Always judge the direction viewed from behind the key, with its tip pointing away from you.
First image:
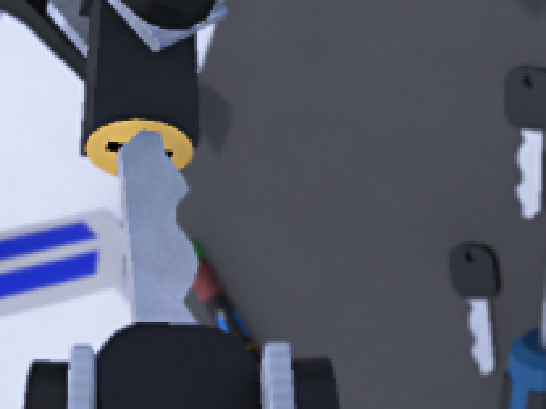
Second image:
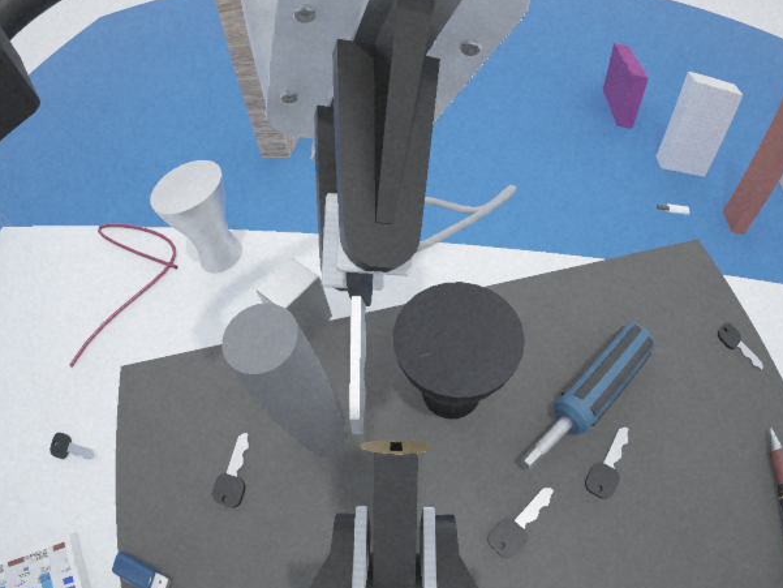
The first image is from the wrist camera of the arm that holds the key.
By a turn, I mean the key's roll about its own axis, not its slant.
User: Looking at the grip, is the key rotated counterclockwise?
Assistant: No
